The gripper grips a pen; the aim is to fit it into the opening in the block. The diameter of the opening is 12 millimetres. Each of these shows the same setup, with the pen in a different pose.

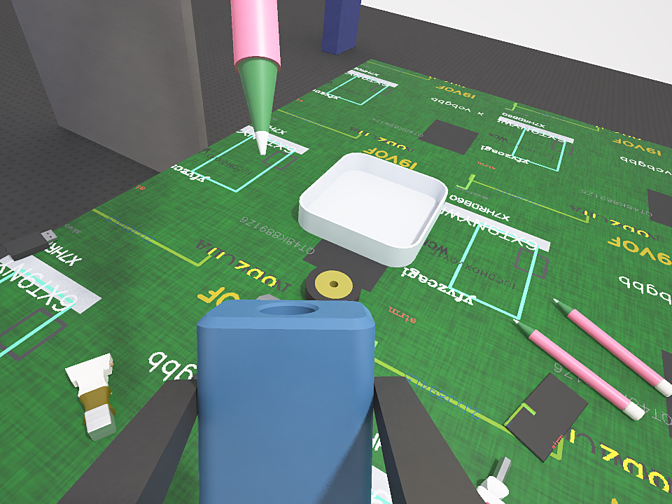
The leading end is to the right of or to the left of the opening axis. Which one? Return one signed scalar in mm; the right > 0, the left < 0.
-5.4
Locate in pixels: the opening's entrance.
[287, 308]
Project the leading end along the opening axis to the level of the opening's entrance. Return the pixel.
[263, 303]
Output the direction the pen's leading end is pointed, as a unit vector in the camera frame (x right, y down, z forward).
[0.06, 1.00, -0.02]

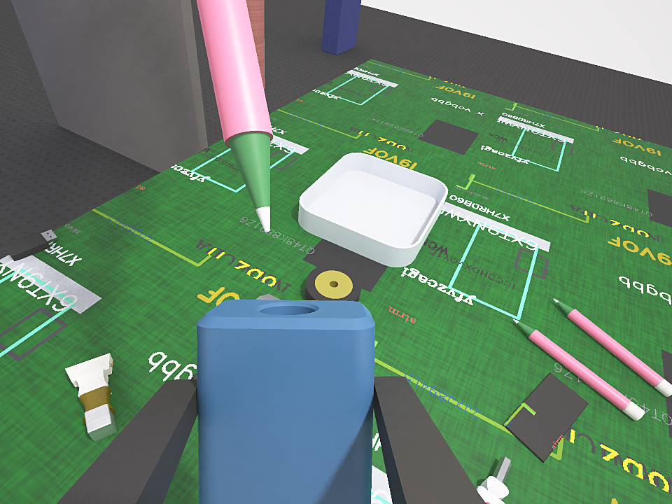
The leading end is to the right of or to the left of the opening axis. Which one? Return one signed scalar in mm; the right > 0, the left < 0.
-4.3
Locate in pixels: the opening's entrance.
[287, 308]
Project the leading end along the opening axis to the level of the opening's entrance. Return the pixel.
[267, 310]
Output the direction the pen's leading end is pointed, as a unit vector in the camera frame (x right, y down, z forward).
[0.20, 0.98, -0.04]

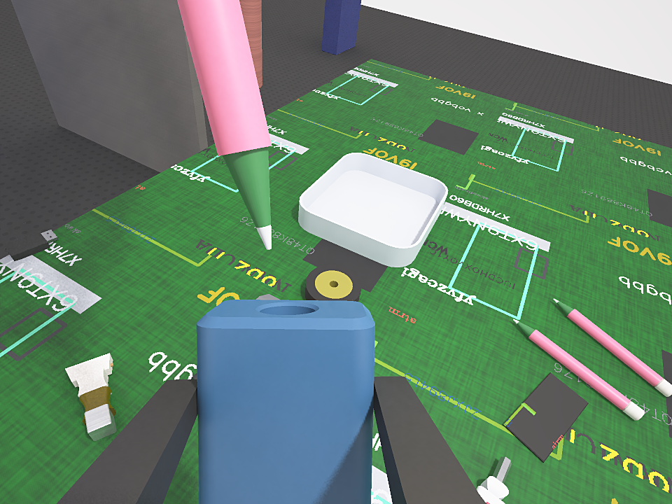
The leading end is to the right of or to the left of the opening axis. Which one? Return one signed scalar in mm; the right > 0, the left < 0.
-3.9
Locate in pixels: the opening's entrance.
[287, 308]
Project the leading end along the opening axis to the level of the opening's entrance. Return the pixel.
[269, 312]
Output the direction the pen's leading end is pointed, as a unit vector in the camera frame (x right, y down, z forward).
[0.18, 0.94, 0.29]

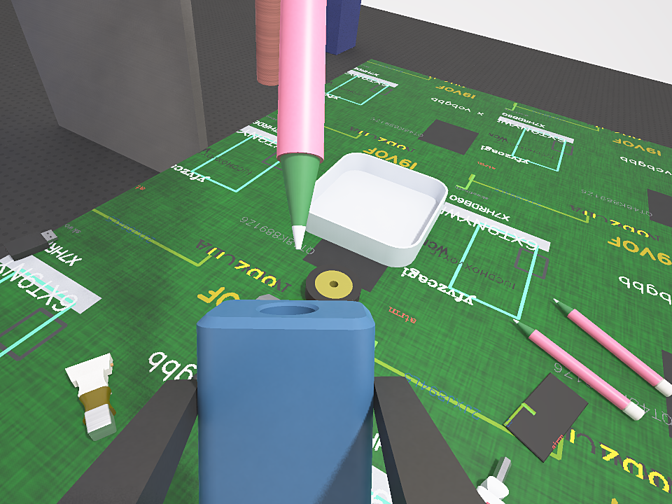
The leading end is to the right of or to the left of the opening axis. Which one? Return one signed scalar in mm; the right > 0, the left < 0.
+2.2
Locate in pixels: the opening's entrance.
[287, 308]
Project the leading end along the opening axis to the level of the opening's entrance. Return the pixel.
[297, 308]
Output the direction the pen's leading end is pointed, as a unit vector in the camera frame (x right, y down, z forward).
[-0.02, 1.00, -0.06]

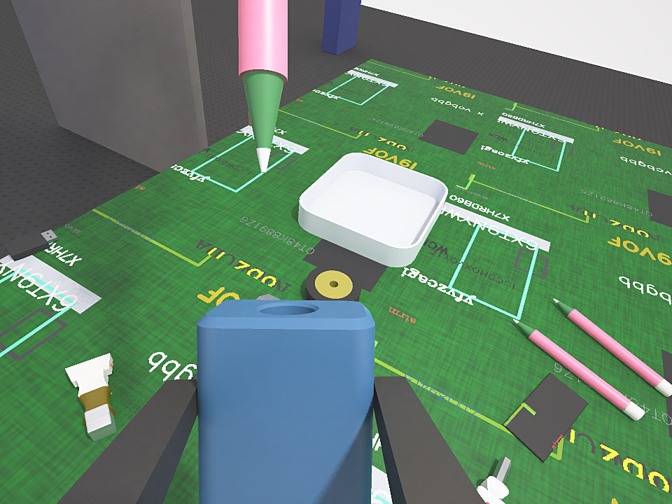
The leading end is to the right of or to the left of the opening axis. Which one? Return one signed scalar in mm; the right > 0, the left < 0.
-5.2
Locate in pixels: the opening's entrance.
[287, 308]
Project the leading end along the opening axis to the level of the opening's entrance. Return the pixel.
[263, 306]
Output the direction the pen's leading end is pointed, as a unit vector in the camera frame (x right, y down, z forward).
[-0.01, 1.00, 0.06]

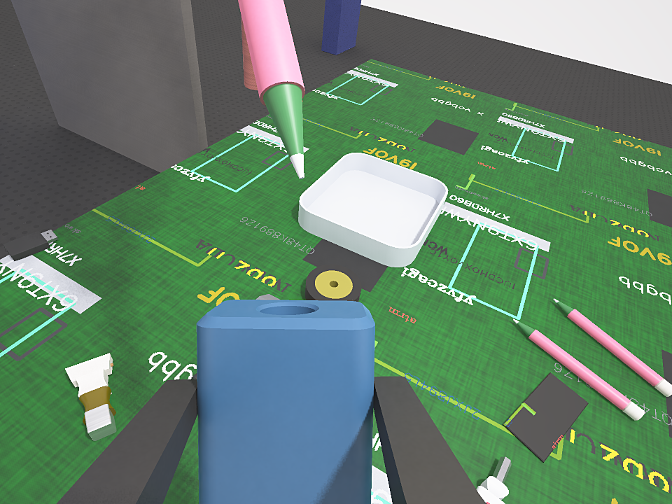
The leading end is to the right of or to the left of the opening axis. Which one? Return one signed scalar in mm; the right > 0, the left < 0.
+2.8
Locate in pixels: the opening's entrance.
[287, 308]
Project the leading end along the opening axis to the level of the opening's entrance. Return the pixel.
[300, 307]
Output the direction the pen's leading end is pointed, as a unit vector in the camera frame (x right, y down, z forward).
[0.23, 0.96, -0.15]

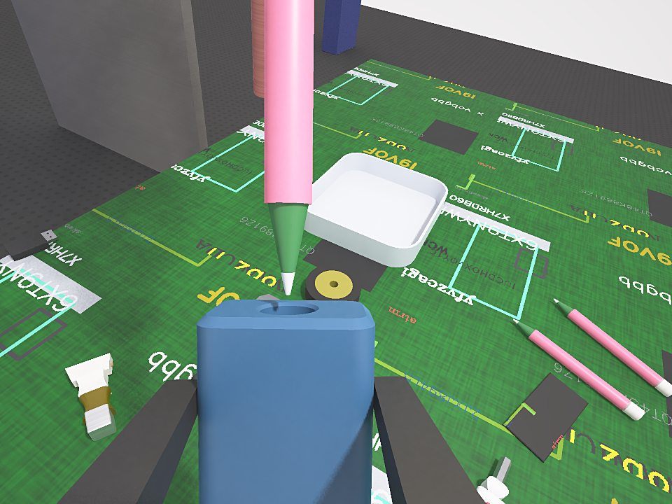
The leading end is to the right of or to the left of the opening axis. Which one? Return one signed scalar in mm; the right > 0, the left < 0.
0.0
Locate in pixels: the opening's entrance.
[287, 308]
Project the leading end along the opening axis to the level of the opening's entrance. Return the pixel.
[287, 308]
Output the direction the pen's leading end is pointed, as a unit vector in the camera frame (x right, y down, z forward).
[-0.01, 1.00, 0.08]
